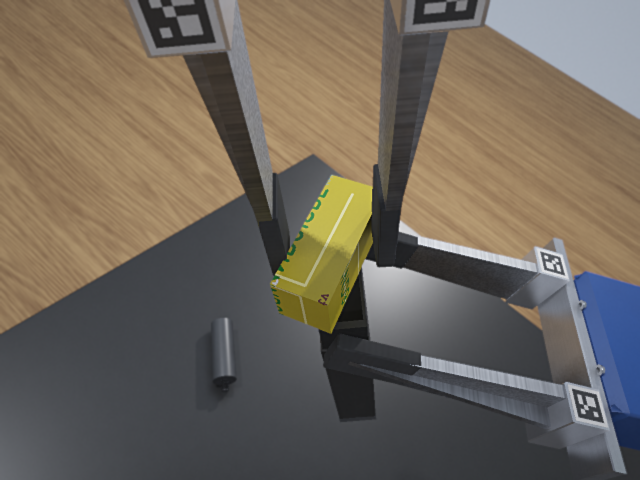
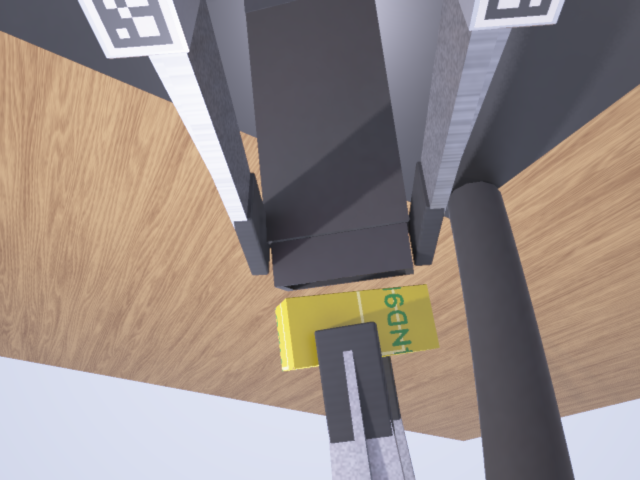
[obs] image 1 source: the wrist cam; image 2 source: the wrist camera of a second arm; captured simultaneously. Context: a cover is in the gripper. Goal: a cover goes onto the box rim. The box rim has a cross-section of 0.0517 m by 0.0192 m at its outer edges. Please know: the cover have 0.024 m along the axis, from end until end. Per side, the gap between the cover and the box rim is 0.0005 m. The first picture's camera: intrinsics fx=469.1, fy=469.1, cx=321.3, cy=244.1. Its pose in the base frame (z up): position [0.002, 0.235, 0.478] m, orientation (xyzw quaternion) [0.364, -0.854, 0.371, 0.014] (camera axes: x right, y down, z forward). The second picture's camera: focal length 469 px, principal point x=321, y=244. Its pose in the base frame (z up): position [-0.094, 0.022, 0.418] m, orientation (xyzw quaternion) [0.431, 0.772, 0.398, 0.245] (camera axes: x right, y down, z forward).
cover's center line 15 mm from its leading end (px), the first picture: x=330, y=247
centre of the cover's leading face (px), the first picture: x=332, y=267
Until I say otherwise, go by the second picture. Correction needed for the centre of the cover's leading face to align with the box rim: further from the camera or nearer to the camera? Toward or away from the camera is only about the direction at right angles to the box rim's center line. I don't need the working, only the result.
nearer
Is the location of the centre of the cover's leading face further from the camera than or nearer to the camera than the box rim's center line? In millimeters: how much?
1.8 mm further
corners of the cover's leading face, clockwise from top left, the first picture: x=333, y=211, x=380, y=225, x=331, y=334, x=279, y=313
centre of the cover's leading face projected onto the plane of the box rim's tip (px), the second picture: x=348, y=280
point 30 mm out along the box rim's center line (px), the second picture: x=355, y=360
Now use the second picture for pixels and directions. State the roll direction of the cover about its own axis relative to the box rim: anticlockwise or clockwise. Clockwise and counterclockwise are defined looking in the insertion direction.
clockwise
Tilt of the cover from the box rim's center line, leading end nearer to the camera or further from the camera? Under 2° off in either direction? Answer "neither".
further
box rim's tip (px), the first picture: x=338, y=273
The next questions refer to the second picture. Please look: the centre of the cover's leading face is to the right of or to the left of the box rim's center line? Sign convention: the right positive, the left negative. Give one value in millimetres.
0.7
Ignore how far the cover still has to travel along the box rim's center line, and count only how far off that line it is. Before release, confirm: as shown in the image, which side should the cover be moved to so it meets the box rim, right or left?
Left
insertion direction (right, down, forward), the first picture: [0.11, 0.58, 0.80]
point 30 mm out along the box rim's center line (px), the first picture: x=331, y=230
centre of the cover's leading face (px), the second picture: x=349, y=296
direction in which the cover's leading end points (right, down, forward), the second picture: [-0.14, -0.96, 0.26]
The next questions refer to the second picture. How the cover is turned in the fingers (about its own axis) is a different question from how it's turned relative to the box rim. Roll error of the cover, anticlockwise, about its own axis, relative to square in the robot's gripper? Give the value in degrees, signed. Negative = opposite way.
-27.2
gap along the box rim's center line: 5.9 mm
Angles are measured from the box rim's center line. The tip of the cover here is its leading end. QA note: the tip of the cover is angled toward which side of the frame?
Left
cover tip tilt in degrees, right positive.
-1.9
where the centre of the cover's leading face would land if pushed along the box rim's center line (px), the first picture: x=333, y=275
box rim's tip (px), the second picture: x=346, y=280
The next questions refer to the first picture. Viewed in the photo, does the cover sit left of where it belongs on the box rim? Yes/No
Yes
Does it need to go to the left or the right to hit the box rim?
right
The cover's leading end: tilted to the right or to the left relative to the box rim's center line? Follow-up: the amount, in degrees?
2.5° left
